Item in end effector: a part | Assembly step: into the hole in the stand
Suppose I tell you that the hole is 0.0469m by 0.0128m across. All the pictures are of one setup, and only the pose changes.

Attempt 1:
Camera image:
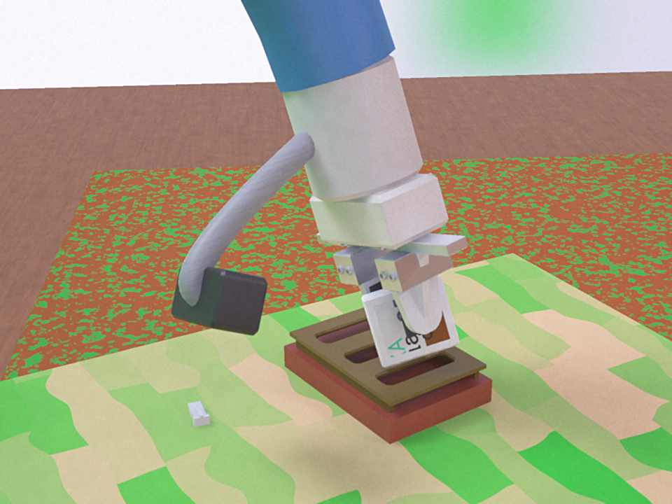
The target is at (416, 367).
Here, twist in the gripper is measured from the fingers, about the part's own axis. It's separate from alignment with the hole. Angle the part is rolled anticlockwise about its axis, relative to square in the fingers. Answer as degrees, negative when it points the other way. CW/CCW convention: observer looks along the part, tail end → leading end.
-28

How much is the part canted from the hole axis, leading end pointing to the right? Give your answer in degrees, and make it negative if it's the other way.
16

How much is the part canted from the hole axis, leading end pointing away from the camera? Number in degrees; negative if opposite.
-7

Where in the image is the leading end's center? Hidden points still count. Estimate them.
(420, 354)

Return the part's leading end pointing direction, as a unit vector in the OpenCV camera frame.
[0.28, 0.93, 0.24]

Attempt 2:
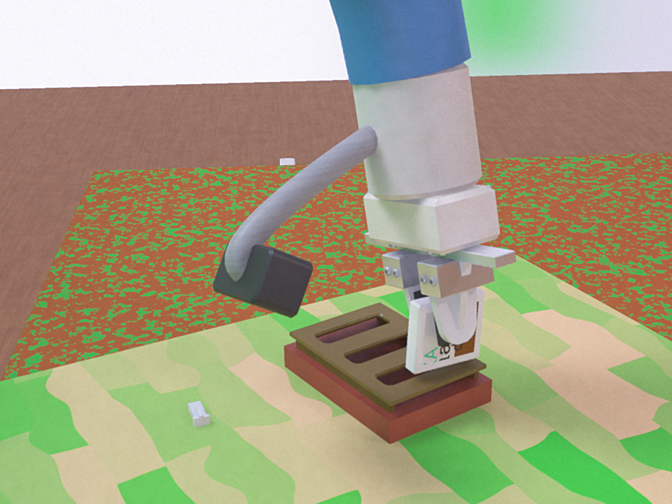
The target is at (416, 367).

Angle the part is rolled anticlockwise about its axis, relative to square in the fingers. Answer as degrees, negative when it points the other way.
0

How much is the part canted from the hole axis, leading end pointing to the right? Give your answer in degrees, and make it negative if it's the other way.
-3

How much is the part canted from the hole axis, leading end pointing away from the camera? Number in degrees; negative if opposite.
-1

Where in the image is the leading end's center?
(442, 363)

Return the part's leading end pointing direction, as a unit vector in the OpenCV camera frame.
[-0.04, 0.92, 0.38]

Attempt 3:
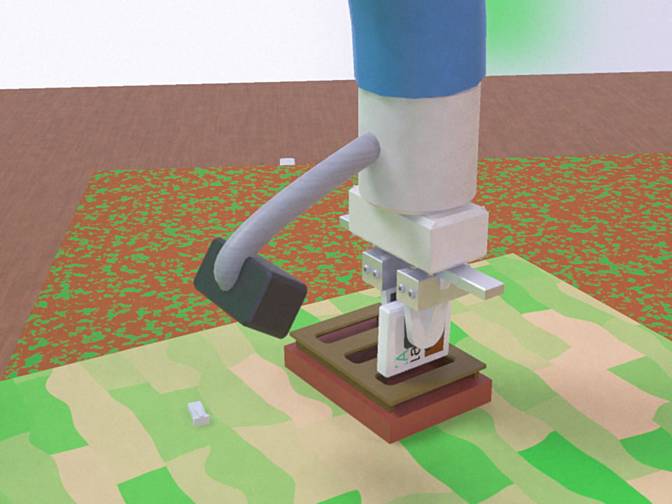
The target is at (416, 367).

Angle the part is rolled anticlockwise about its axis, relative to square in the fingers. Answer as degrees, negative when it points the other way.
0

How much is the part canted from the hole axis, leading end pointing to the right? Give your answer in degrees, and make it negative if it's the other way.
-2

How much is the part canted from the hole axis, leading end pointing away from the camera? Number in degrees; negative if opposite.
2

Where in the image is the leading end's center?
(413, 363)

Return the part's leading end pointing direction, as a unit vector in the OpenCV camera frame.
[-0.02, 0.90, 0.43]

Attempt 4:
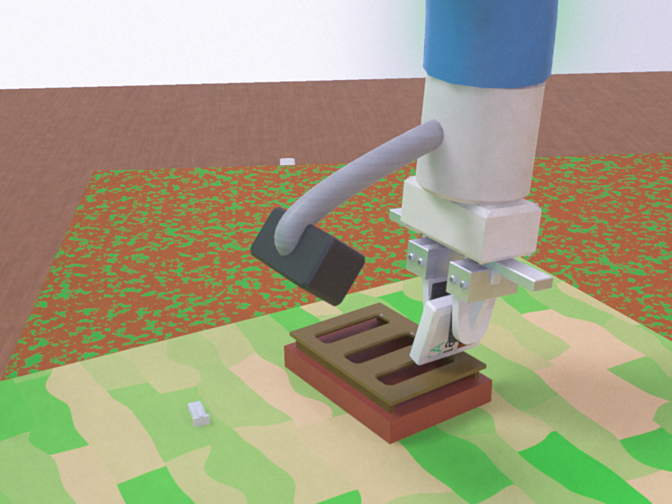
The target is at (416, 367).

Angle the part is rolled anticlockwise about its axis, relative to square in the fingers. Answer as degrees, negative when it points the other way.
0

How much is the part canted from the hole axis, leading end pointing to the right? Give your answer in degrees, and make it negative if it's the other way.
-12

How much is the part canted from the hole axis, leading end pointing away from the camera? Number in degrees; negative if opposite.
12

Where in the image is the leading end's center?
(444, 351)

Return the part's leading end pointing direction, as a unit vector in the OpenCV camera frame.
[-0.18, 0.79, 0.59]

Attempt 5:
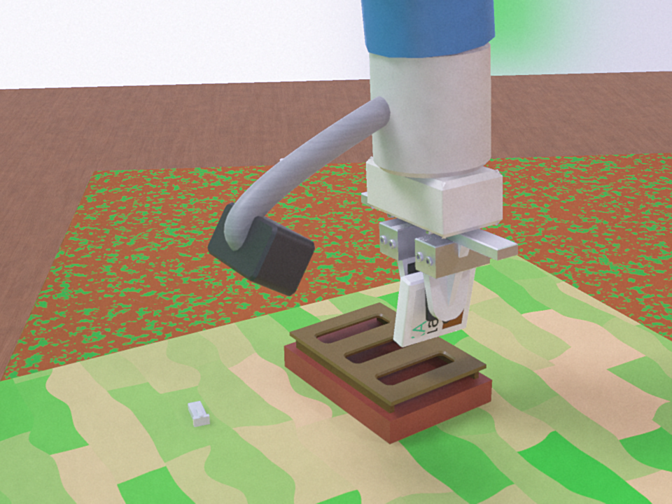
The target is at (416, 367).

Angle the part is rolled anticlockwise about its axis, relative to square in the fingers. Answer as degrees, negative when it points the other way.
0

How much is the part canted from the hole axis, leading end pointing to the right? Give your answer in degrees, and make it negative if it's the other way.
-5

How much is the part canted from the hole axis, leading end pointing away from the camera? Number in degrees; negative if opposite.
6

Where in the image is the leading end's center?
(430, 334)

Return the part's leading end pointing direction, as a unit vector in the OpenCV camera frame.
[-0.07, 0.86, 0.50]

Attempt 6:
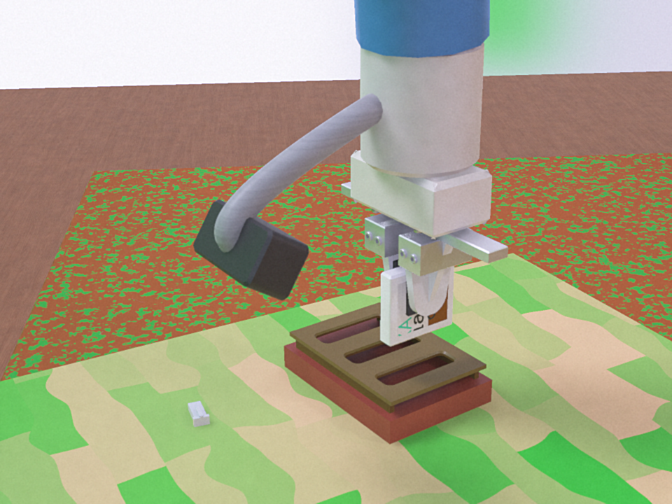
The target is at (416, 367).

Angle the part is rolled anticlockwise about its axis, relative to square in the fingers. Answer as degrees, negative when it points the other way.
0

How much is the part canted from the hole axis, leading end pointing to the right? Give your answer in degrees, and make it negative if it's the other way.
0

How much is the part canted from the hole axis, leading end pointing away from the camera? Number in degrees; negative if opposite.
0

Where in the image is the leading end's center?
(416, 333)

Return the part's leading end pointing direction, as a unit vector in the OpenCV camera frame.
[0.01, 0.92, 0.40]

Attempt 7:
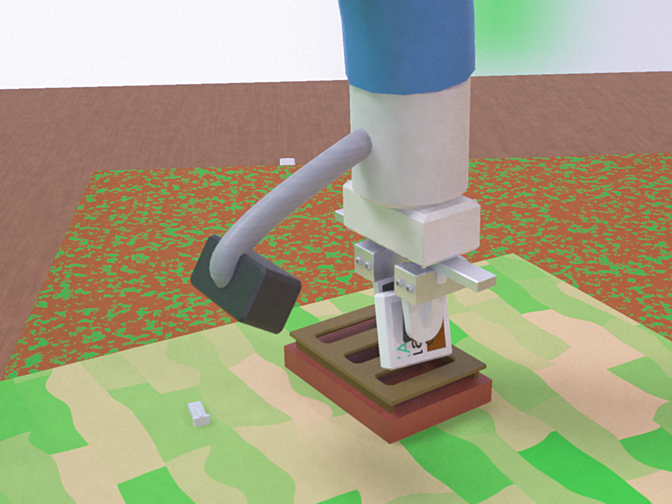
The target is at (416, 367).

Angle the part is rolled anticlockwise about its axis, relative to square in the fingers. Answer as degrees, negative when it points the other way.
-1

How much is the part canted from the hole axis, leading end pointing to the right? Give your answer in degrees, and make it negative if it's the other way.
7

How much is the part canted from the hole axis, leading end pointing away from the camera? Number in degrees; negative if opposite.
-17

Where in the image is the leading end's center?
(417, 361)

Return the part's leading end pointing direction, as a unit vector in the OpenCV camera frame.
[0.10, 0.99, 0.10]

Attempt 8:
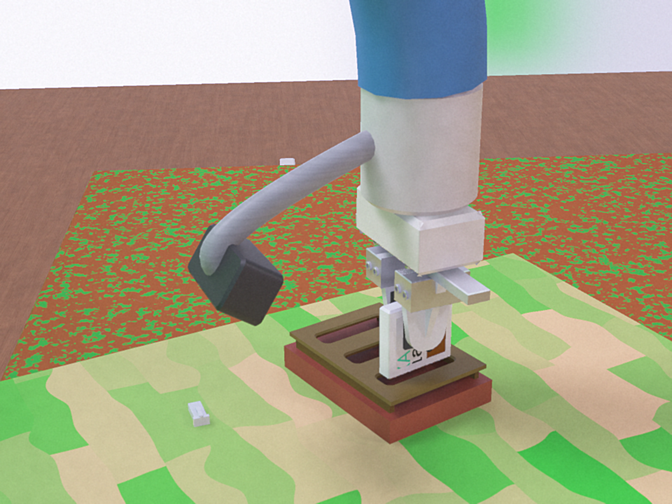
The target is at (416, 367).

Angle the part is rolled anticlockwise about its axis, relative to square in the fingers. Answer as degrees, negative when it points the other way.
10

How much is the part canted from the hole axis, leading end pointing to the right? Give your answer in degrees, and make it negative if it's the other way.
0

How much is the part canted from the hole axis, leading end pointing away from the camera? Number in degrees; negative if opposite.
0

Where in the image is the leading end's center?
(415, 365)

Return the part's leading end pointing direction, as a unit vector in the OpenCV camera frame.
[0.01, 0.92, 0.40]
